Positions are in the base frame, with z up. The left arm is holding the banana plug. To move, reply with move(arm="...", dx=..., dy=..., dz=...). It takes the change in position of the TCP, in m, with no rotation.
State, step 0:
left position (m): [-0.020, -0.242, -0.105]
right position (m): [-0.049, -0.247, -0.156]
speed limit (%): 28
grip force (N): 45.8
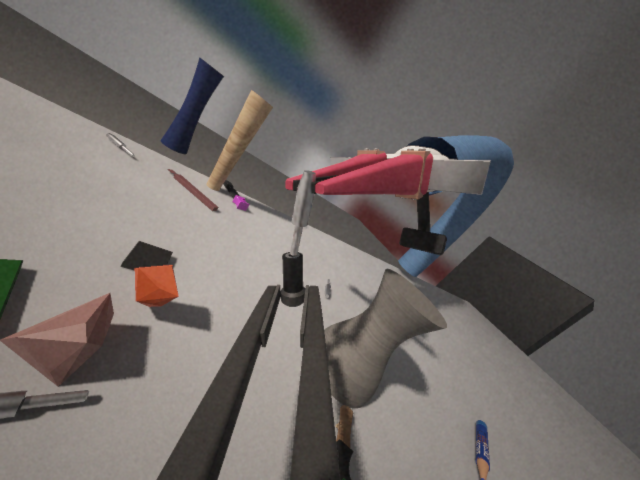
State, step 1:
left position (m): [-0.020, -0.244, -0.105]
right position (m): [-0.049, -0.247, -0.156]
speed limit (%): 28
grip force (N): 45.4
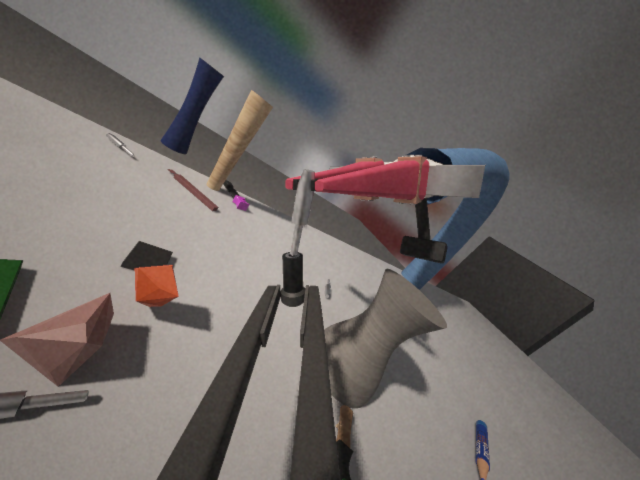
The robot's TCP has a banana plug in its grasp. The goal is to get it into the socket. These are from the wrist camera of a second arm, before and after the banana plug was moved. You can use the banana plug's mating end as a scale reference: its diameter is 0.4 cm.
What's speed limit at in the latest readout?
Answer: 28%
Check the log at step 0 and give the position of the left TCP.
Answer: [-0.020, -0.242, -0.105]
